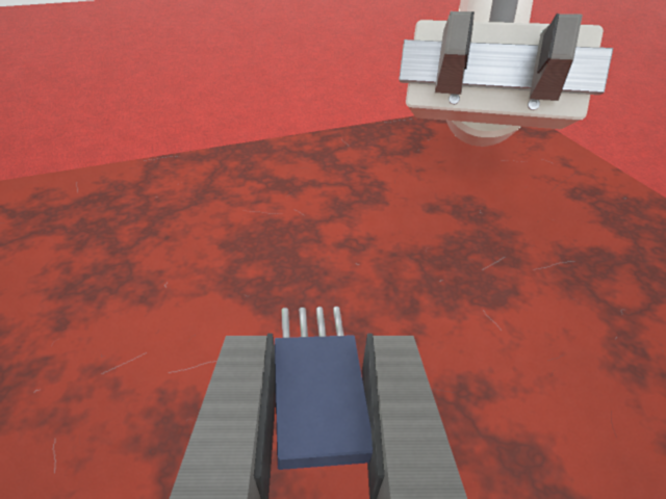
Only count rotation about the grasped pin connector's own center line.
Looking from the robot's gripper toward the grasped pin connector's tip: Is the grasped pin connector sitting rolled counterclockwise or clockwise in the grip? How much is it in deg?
clockwise, 4.6°
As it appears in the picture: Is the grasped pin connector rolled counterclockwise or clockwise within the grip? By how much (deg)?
clockwise, 4.6°
